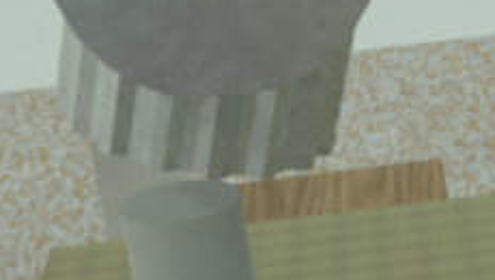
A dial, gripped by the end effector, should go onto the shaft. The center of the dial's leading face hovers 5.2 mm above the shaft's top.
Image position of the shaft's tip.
[180, 200]

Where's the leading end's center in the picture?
[197, 120]

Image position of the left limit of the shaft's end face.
[119, 210]

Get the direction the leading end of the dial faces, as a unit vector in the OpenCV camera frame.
[-0.22, 0.89, 0.40]

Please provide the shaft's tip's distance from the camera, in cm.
11.9 cm

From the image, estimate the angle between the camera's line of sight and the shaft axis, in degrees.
71°

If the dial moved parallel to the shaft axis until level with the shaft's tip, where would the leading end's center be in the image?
[211, 203]

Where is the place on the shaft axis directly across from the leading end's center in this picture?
[165, 117]

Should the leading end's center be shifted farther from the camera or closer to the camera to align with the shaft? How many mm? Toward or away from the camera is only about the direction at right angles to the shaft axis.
farther, 1 mm

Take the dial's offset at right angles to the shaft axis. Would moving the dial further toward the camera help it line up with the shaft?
No

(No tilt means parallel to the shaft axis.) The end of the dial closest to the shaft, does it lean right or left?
It leans left.

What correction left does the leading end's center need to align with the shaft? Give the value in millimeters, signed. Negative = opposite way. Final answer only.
2

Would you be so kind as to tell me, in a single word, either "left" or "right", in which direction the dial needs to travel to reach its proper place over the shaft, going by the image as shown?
left

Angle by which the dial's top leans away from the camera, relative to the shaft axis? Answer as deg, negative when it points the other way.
-7

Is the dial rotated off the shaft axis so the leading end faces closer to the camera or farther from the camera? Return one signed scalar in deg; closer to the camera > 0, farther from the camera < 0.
-7
